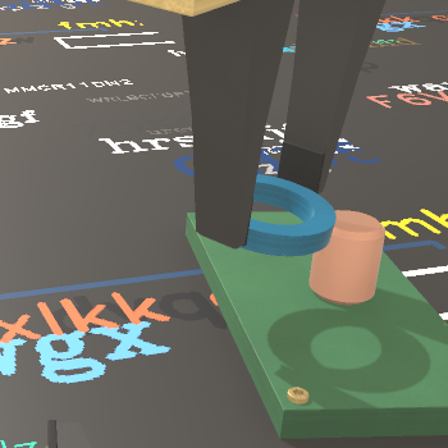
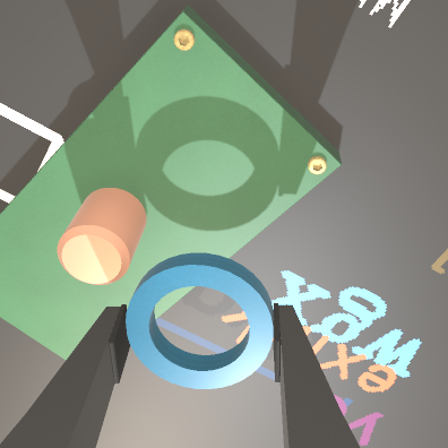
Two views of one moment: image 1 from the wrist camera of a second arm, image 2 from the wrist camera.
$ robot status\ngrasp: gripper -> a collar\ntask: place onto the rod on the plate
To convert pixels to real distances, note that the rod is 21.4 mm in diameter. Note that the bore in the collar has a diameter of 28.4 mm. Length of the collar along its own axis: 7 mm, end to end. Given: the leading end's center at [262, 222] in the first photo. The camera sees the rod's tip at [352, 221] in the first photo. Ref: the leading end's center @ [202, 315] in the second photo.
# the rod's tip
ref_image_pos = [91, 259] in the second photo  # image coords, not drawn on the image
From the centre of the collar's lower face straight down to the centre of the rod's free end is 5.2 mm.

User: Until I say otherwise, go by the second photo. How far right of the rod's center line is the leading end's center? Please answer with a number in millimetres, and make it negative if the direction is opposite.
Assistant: +35.5
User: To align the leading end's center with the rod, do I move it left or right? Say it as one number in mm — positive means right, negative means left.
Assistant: -35.5
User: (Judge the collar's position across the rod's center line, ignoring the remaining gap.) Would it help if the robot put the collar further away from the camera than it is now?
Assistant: No
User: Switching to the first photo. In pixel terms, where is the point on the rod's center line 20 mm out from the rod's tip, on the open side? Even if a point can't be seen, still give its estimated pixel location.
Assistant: [361, 163]
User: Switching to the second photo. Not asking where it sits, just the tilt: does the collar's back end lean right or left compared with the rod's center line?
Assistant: Left
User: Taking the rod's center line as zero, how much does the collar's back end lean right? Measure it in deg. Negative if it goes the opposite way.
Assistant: -3
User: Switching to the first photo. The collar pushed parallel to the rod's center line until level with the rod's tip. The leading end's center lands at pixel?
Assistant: [260, 237]
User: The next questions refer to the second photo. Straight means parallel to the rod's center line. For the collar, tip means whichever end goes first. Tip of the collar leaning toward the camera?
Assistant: No
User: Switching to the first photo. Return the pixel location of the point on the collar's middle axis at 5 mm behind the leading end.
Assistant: [266, 208]
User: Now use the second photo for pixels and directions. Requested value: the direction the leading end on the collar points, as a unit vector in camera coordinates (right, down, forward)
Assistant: [0.04, -0.35, 0.93]
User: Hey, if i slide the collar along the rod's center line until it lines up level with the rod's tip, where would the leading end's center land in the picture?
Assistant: [204, 303]
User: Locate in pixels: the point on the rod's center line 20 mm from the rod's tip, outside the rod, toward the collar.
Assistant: [67, 305]
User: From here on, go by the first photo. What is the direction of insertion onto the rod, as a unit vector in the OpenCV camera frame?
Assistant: [-0.01, 0.92, 0.40]
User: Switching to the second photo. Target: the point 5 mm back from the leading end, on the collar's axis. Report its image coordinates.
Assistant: [200, 325]
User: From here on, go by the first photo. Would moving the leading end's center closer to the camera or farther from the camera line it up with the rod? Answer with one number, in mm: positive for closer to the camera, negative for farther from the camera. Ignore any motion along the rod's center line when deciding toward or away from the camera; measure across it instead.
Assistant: -23.1
